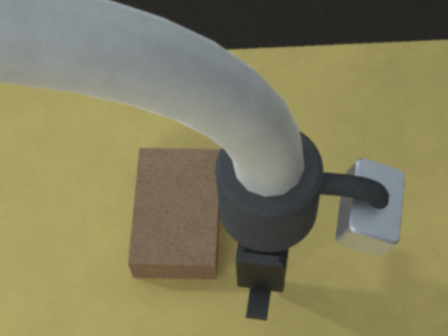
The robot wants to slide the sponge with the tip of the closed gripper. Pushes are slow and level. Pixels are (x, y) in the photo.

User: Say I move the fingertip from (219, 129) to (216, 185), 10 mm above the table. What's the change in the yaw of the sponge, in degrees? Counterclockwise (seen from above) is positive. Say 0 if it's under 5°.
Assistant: -16
